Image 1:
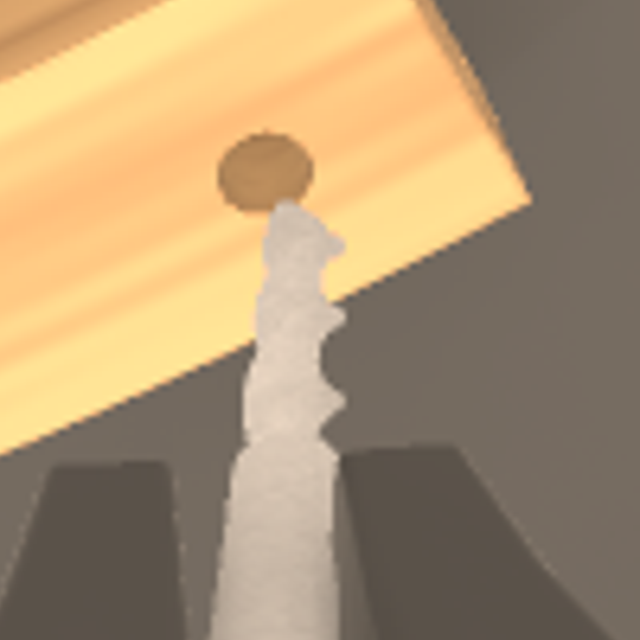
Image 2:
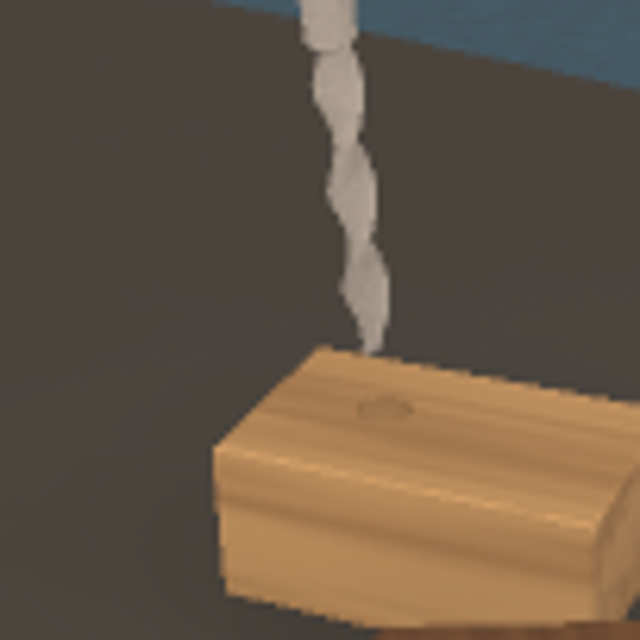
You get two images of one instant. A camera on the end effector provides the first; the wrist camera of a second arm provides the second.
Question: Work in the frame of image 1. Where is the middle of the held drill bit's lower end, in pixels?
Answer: (305, 230)
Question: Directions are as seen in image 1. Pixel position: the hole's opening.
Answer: (265, 174)
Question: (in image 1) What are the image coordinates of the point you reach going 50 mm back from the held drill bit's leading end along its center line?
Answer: (278, 591)
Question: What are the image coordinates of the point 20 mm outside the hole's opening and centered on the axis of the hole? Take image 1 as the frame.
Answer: (297, 332)
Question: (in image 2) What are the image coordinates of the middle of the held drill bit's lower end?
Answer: (372, 340)
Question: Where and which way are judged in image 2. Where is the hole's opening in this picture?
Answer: (384, 409)
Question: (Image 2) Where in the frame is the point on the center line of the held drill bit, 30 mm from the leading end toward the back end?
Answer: (340, 107)
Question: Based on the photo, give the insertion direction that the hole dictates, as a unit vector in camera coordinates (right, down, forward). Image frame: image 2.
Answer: [0.01, 0.86, 0.51]
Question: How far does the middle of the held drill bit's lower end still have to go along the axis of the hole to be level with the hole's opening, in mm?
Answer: 7.8 mm
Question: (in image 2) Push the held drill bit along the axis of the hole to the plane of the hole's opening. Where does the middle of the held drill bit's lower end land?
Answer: (375, 403)
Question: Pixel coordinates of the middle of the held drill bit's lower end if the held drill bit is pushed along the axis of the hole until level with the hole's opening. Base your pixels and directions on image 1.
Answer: (292, 173)
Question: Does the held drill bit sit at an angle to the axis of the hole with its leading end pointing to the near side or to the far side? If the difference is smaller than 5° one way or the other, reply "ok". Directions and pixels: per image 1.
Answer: Far side
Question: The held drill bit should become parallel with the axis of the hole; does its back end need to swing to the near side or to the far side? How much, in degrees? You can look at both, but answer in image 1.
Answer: Far side, 13°
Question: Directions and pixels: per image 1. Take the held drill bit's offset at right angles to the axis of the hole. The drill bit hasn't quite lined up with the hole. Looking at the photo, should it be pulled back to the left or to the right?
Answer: It should be pulled back to the left.
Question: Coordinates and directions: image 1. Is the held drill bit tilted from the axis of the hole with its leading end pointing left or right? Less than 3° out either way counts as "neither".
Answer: Right
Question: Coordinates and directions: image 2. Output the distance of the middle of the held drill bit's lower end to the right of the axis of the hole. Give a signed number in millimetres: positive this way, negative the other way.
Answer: -1.0
